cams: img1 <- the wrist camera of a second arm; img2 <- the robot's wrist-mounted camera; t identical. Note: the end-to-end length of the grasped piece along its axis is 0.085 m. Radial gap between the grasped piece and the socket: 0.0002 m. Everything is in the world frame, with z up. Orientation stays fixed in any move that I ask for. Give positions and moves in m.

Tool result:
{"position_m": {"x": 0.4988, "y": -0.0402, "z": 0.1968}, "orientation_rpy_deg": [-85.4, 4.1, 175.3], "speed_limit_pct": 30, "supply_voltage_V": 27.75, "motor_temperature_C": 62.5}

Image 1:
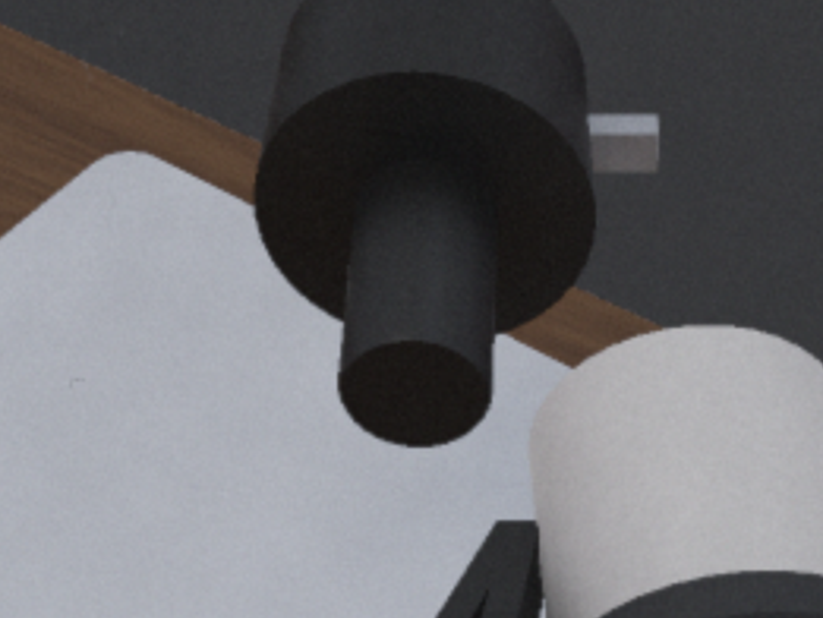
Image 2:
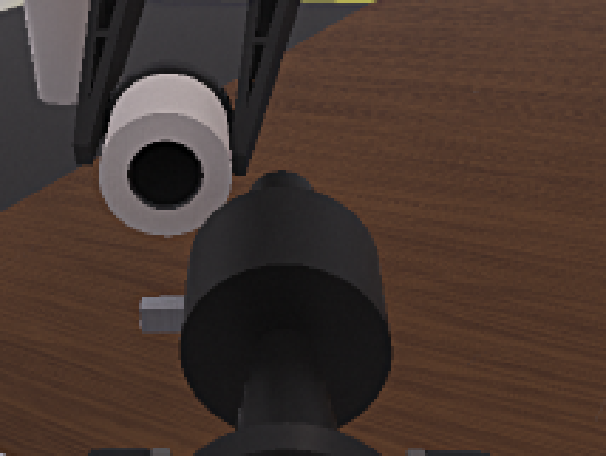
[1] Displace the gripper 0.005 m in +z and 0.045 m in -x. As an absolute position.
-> {"x": 0.4538, "y": -0.0402, "z": 0.2018}
